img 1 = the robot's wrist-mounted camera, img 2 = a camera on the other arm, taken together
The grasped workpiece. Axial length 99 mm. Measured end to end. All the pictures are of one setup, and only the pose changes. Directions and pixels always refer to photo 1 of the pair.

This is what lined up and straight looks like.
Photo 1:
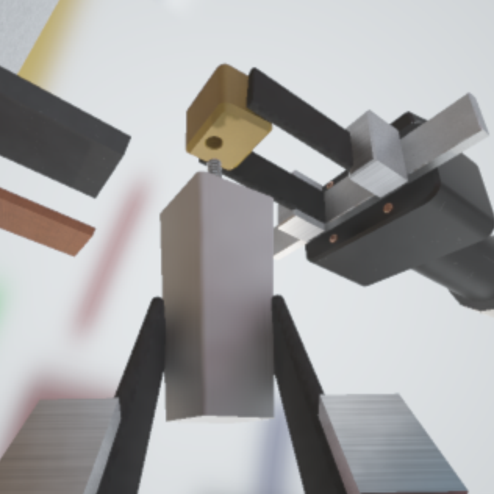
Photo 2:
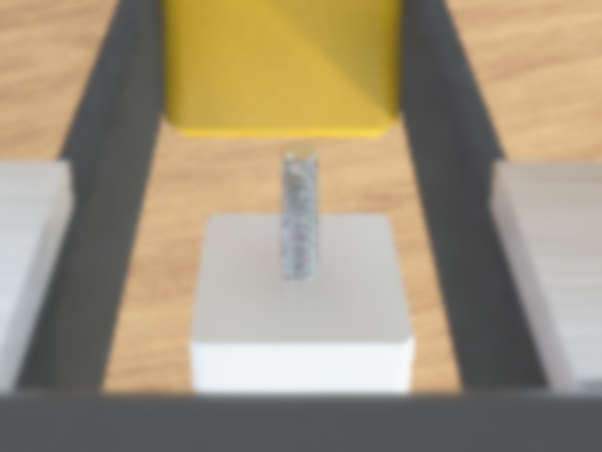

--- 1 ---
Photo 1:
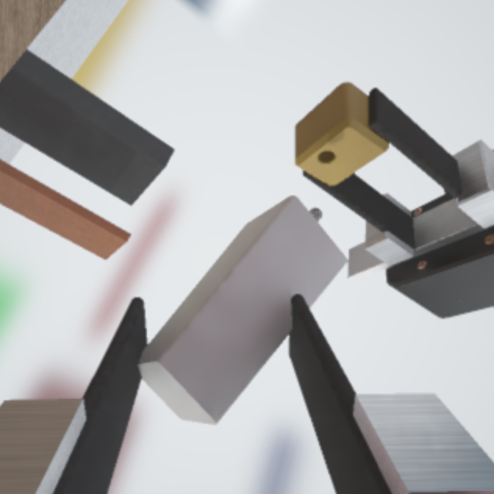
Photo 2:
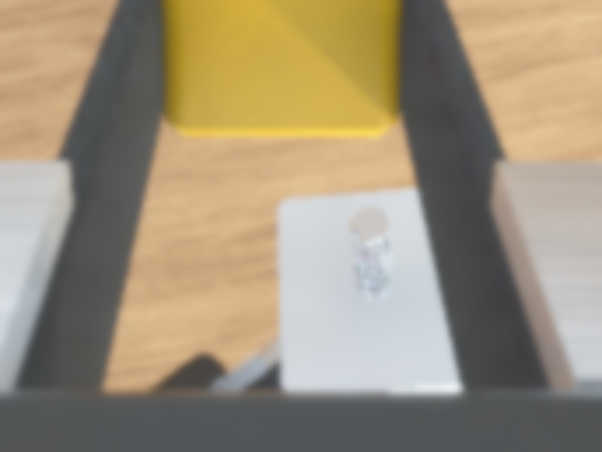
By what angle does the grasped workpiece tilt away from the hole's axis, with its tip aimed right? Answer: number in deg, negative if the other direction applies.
25
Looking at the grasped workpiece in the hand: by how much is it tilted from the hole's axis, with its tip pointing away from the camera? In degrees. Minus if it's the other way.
20
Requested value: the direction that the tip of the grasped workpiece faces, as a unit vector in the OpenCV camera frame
[0.58, -0.60, 0.55]

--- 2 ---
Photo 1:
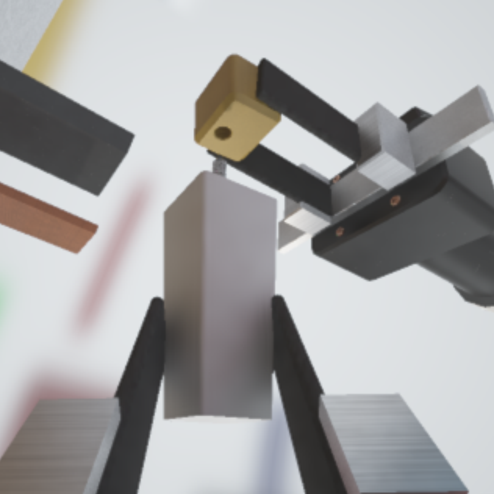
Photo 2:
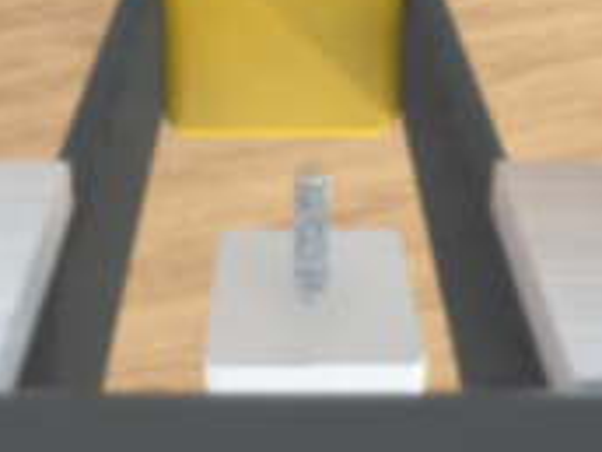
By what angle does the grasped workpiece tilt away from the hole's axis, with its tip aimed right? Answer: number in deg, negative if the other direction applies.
1
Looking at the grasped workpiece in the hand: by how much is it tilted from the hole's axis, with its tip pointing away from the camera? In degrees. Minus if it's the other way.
0
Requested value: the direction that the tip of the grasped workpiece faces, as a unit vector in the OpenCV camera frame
[0.01, -0.90, 0.44]

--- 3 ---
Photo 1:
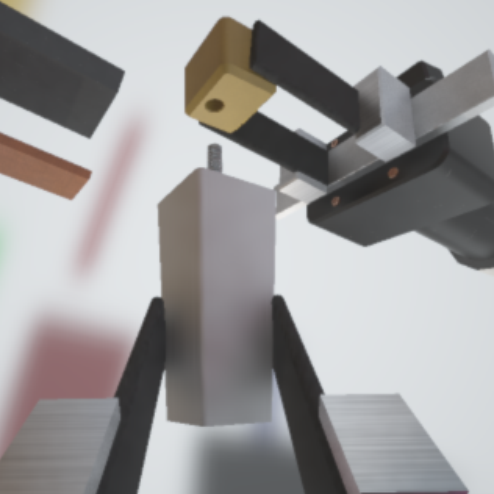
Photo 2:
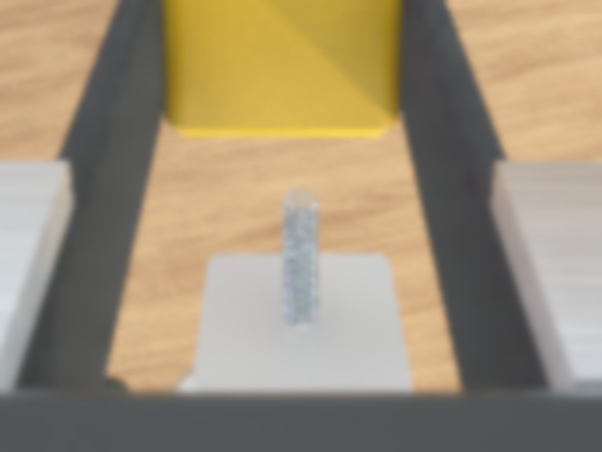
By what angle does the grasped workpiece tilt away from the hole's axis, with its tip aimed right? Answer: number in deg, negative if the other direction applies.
0
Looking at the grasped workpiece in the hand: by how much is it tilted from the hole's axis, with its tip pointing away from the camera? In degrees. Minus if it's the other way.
0
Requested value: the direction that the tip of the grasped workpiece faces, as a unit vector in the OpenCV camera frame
[-0.01, -0.95, 0.31]

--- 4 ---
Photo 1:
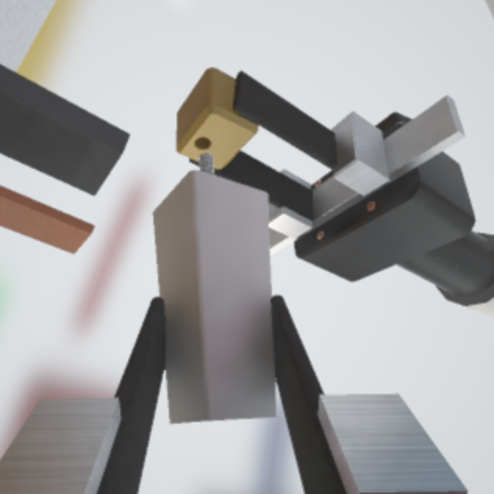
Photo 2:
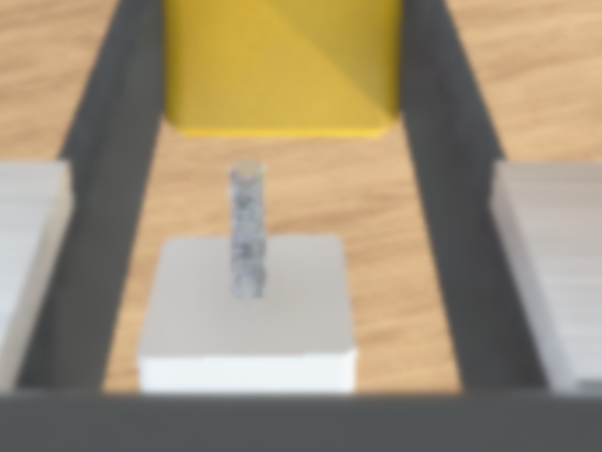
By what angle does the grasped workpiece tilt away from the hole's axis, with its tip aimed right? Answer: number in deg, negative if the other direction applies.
-3
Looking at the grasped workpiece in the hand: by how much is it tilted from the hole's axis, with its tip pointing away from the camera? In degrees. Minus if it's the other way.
-3
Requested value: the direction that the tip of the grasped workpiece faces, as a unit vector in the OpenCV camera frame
[-0.06, -0.92, 0.39]
